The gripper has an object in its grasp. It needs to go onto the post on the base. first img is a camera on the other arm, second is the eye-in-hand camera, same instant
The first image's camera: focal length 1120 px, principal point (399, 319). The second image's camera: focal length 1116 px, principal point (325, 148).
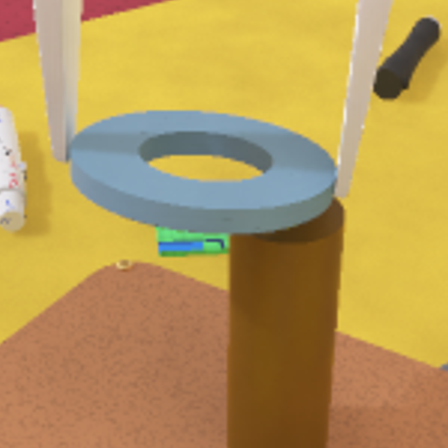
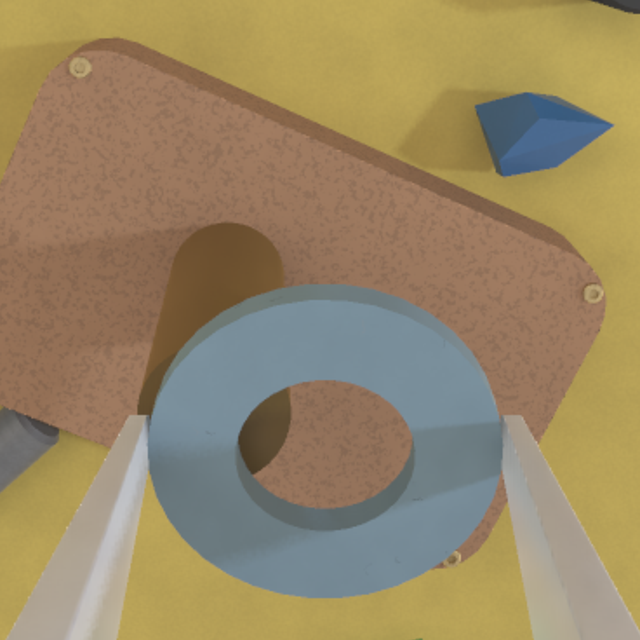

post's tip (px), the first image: (287, 211)
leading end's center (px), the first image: (204, 179)
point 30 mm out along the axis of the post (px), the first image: (293, 66)
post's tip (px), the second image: (214, 414)
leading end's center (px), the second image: (325, 436)
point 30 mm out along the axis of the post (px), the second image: (203, 528)
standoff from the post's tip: 4.9 mm
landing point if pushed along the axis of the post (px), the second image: (323, 420)
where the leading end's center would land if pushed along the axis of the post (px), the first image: (205, 201)
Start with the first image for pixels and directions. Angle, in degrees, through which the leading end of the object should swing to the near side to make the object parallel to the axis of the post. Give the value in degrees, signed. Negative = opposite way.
-7.8
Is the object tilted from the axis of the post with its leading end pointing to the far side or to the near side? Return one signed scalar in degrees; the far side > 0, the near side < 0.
-7.8
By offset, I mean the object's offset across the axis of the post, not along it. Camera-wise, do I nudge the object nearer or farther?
nearer
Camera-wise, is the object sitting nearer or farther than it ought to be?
farther
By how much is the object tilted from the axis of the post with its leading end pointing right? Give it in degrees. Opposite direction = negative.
-3.8
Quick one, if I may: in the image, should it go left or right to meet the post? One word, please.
right
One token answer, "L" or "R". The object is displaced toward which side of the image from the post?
L
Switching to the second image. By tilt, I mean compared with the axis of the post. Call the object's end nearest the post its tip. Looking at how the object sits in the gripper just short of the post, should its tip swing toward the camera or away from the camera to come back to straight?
Its tip should swing 8.1° away from the camera.
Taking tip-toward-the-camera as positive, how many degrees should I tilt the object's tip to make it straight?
-8.1 degrees
